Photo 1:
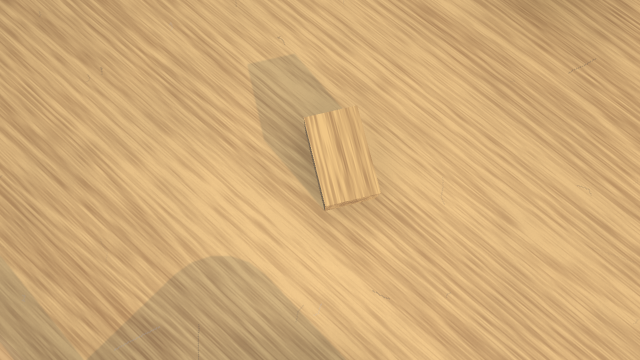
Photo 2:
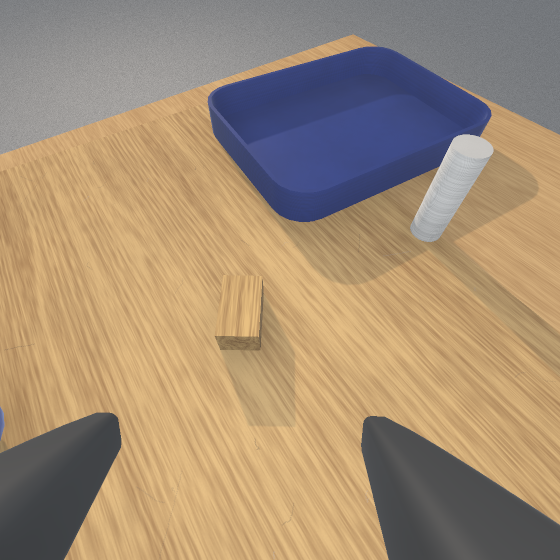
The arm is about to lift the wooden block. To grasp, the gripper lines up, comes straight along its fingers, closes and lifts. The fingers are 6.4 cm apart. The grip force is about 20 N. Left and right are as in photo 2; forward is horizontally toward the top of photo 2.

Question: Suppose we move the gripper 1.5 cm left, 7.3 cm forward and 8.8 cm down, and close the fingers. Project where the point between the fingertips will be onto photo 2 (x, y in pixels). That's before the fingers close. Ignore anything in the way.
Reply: (238, 325)

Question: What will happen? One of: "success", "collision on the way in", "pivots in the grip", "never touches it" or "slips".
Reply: success

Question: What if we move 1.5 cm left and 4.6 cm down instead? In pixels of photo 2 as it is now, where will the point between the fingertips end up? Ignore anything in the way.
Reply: (214, 451)

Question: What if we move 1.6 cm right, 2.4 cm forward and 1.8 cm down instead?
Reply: (296, 366)
